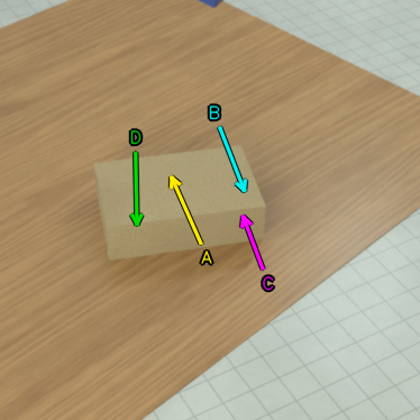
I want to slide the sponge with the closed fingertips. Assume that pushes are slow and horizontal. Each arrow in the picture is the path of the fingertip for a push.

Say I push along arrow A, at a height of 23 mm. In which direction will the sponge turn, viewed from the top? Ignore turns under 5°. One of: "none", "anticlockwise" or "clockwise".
none
